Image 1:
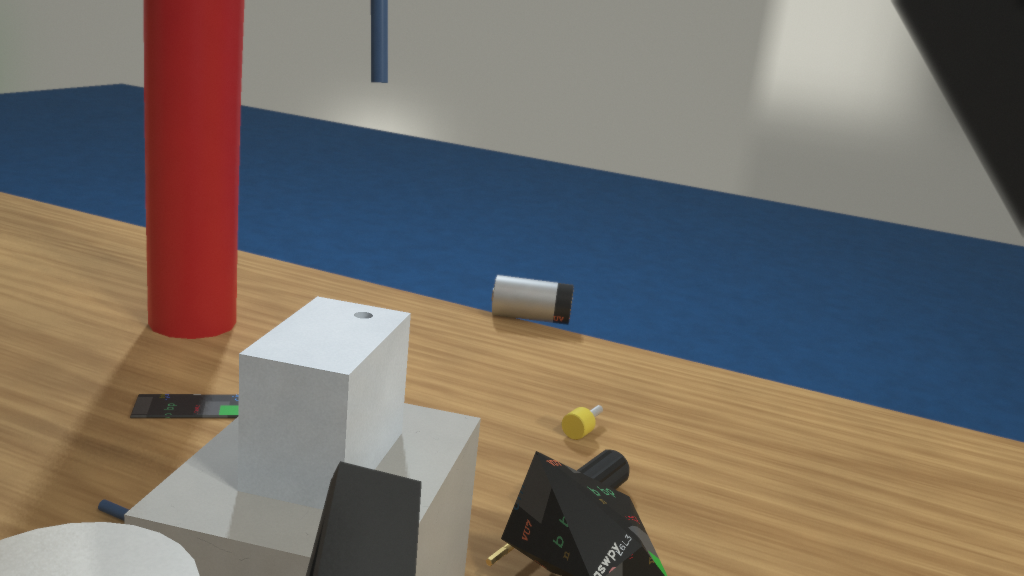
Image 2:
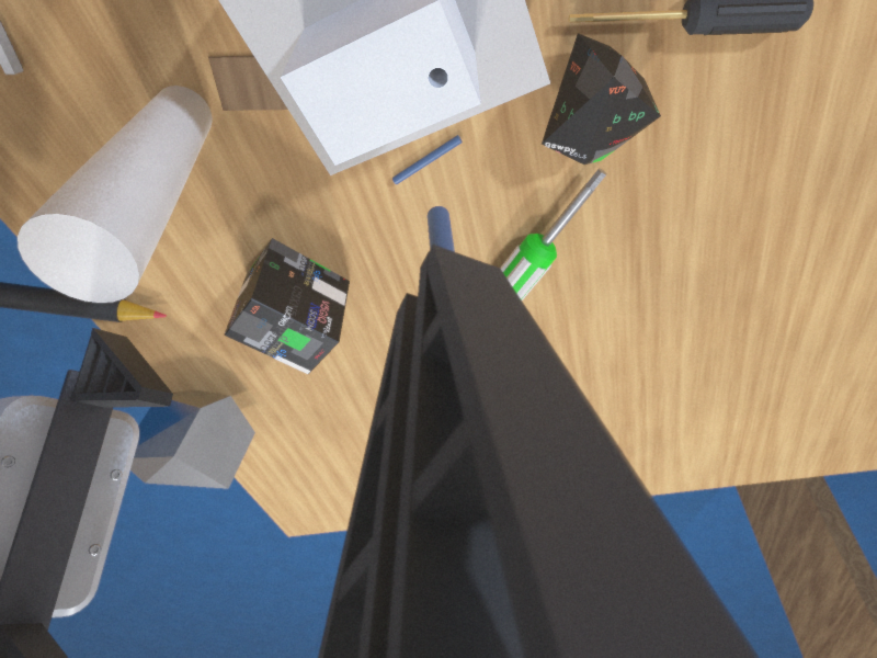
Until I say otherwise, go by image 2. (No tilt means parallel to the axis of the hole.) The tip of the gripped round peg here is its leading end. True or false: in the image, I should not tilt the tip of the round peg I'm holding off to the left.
True

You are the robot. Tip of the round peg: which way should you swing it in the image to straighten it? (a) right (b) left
a

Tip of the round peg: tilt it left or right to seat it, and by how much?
Right by 3.1°

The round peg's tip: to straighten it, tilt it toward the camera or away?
Toward, by 7.9°.

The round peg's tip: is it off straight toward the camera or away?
Away, by 7.9°.

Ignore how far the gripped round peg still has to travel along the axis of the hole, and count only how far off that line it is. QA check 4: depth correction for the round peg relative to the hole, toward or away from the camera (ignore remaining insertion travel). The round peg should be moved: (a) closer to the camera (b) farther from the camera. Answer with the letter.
a

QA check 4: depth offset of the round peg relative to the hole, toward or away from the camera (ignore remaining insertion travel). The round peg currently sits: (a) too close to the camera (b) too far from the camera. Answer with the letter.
b

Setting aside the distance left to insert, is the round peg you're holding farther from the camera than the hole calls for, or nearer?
Farther
